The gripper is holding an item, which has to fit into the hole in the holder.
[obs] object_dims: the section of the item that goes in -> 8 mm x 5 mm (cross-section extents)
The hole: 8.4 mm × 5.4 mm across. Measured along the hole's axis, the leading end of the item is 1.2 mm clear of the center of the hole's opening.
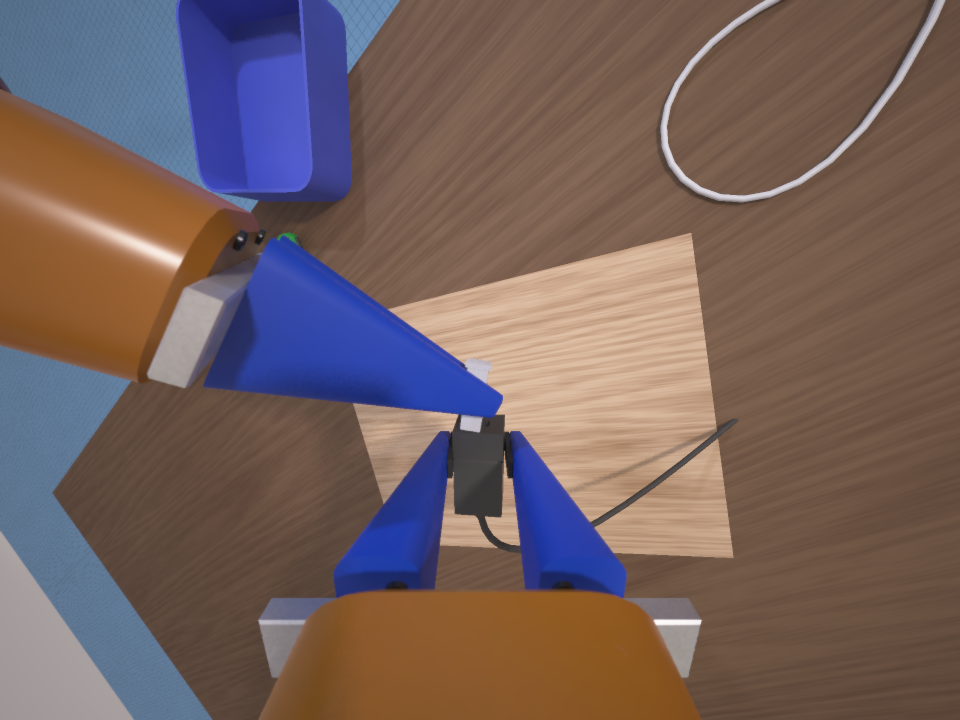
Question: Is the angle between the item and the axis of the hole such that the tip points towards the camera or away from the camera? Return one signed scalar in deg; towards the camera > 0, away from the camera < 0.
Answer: +1
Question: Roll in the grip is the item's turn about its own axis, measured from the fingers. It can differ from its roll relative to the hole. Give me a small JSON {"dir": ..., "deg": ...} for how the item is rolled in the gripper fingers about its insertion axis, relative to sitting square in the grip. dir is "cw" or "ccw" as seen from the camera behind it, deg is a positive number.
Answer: {"dir": "cw", "deg": 30}
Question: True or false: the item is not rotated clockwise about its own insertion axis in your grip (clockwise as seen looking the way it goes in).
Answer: False
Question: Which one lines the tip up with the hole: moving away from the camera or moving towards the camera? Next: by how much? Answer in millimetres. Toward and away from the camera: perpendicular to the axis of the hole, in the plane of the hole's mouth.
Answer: 7 mm away
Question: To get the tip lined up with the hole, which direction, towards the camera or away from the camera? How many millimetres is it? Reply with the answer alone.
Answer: 7 mm away
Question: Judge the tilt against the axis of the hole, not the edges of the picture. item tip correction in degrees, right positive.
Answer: 7
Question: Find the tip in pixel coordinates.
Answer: (470, 428)
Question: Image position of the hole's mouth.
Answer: (479, 422)
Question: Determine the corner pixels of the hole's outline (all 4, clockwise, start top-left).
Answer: (470, 419), (490, 420), (489, 426), (469, 425)
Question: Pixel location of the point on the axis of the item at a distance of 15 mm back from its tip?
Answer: (475, 394)
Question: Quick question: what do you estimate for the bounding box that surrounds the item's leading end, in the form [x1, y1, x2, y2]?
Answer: [459, 424, 481, 433]
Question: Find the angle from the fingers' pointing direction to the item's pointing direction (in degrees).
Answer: 67
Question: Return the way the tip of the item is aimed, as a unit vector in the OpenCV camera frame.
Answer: [-0.12, 0.95, 0.29]
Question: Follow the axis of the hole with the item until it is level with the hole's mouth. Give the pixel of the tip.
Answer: (470, 431)
